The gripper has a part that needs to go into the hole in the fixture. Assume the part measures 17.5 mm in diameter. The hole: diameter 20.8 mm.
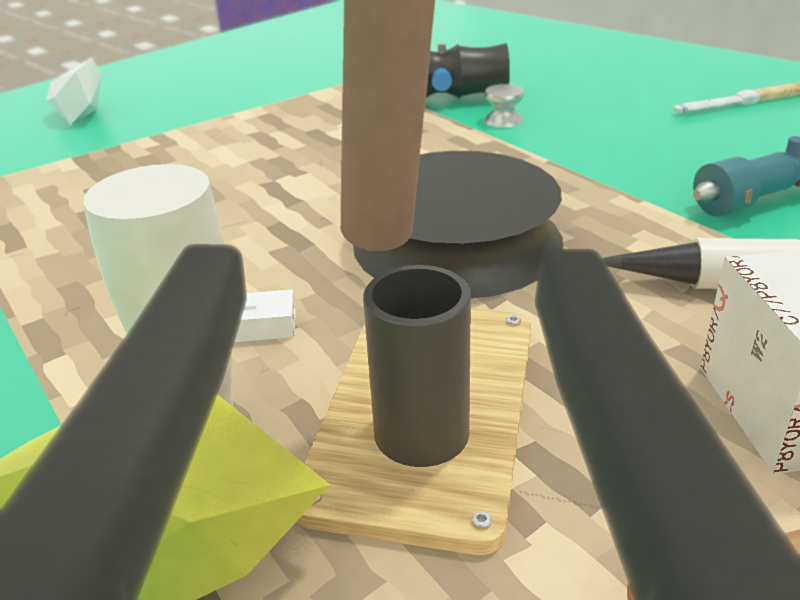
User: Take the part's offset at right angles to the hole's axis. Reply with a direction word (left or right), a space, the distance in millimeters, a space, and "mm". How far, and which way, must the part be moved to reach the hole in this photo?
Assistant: right 8.9 mm
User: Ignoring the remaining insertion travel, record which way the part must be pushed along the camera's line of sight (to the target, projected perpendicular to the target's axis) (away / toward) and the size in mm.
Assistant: Toward, 16.1 mm
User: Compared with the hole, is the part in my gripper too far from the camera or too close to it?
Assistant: It's too far from the camera.
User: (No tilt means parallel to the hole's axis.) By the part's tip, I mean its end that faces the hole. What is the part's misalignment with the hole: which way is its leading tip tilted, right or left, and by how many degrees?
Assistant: Left, 6 degrees
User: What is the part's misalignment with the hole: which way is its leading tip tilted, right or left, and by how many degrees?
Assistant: Left, 6 degrees
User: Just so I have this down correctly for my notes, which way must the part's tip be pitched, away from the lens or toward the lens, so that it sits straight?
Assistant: Toward
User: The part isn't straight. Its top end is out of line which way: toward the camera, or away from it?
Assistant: toward
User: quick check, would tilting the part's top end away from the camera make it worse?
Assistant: no
